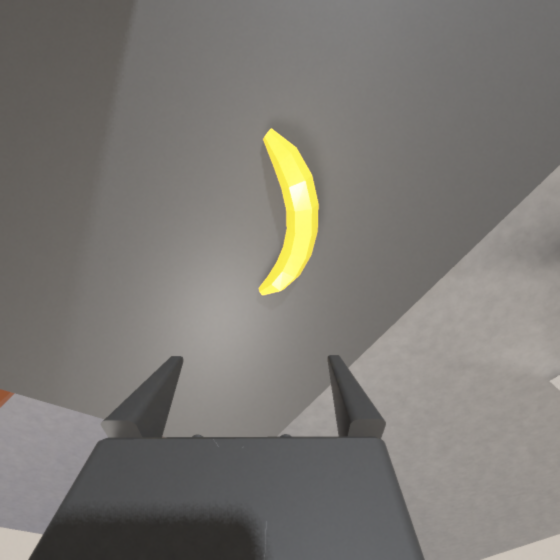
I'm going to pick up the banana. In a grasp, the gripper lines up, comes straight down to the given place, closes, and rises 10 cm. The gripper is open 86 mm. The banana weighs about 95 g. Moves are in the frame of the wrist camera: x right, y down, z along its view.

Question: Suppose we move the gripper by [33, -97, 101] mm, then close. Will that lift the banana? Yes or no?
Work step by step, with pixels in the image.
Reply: Open fingertips: [255, 229] and [342, 229]
Their height above the table: 31 mm
Way in: clear.
Between the pads: nothing. They close 2 mm short of it.
Answer: No

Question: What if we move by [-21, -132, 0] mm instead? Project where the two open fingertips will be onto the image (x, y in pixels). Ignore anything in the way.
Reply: [147, 136] and [292, 135]

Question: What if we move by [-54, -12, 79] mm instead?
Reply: [157, 318] and [252, 318]
